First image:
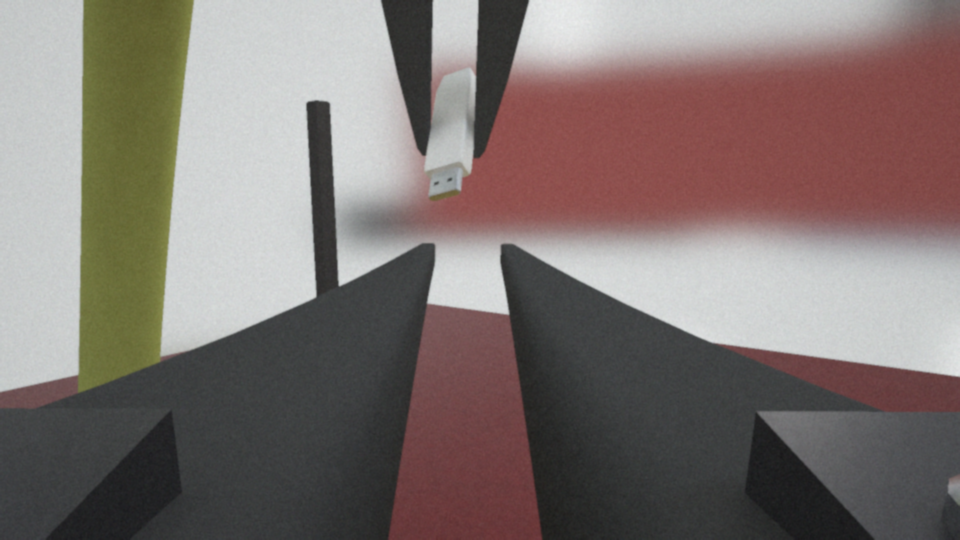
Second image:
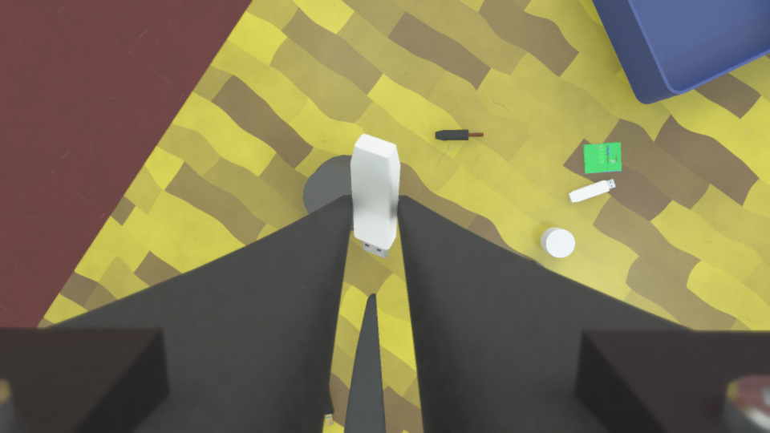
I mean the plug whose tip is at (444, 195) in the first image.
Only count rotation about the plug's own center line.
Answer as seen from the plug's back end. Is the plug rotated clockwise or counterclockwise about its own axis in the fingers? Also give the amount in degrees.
25° clockwise
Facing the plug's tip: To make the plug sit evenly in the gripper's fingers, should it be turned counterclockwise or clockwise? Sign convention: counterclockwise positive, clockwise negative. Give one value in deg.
-25
